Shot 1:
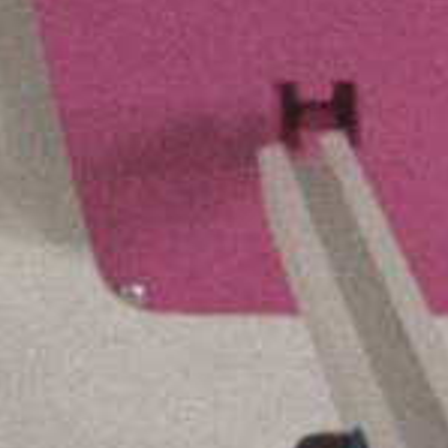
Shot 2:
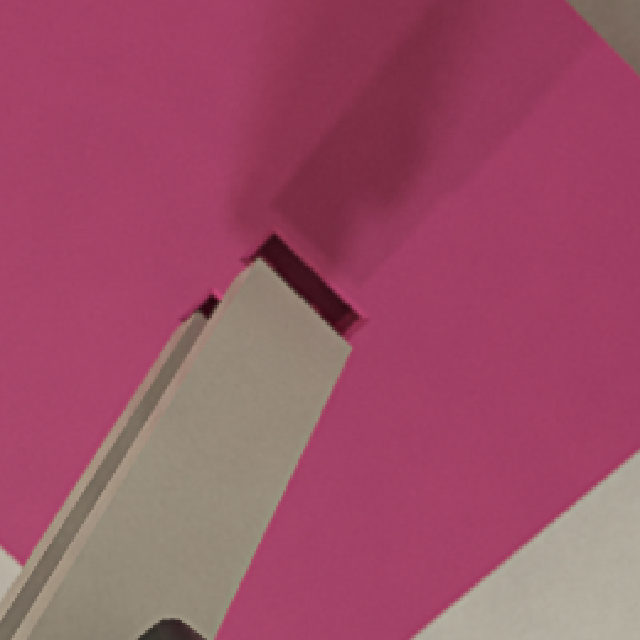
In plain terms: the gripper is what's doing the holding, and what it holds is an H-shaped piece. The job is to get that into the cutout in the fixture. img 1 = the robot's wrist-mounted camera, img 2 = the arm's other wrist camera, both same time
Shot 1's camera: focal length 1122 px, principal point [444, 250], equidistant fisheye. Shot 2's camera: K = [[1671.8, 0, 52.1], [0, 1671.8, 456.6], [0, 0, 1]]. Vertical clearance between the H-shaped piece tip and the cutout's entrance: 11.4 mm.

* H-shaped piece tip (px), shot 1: [303, 174]
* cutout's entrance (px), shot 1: [314, 118]
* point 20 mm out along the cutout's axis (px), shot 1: [298, 205]
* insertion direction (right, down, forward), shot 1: [0.01, -0.66, 0.75]
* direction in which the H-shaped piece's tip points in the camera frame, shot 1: [-0.33, -0.63, 0.71]
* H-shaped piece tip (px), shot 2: [262, 338]
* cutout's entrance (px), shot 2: [274, 318]
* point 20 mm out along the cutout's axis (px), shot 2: [268, 382]
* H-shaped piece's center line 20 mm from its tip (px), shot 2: [194, 459]
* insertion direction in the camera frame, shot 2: [0.15, -0.35, 0.92]
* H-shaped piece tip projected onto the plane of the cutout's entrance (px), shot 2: [265, 305]
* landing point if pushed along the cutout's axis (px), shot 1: [312, 127]
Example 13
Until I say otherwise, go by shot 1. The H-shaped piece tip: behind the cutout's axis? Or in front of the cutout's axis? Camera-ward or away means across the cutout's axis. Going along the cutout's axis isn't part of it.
behind
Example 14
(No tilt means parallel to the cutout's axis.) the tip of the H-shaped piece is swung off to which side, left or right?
left
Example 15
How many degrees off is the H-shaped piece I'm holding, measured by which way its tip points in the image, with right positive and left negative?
-19.5°
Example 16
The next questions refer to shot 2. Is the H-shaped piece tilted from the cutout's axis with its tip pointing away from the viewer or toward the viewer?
toward
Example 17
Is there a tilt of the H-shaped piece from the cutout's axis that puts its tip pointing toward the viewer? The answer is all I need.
yes
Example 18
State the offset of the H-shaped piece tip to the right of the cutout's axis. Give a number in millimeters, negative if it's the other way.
-0.9
